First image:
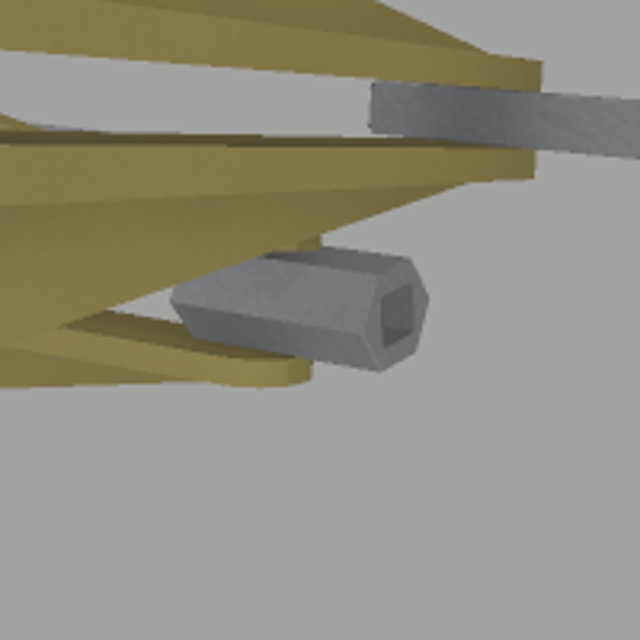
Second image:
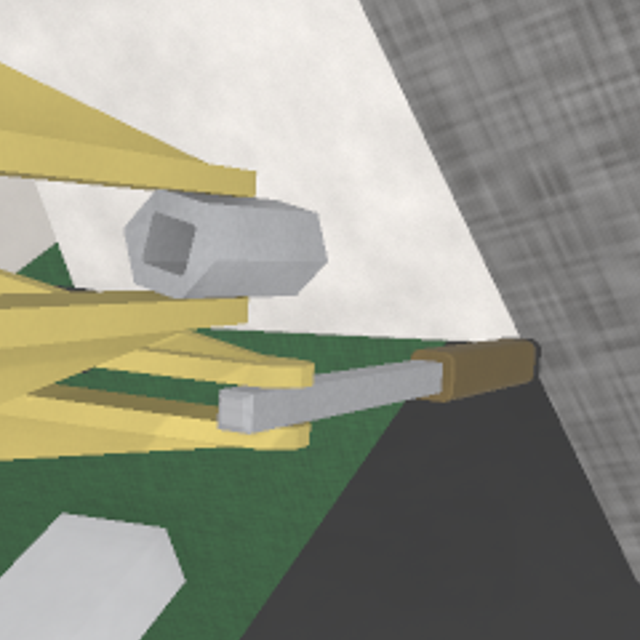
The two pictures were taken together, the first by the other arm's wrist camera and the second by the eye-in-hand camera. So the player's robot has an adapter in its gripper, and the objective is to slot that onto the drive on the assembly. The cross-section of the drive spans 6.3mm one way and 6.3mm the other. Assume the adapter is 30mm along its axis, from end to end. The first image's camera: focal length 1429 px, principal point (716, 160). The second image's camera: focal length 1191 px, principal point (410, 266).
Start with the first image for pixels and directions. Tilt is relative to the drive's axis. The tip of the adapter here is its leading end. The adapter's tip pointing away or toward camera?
toward

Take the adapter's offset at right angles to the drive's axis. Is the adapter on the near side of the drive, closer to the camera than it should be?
No

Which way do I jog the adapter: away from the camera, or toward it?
toward

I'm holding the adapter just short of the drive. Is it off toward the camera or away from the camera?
It's off away from the camera.

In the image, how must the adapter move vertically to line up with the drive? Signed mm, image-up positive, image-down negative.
+24.7 mm

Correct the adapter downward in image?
No

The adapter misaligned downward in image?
Yes
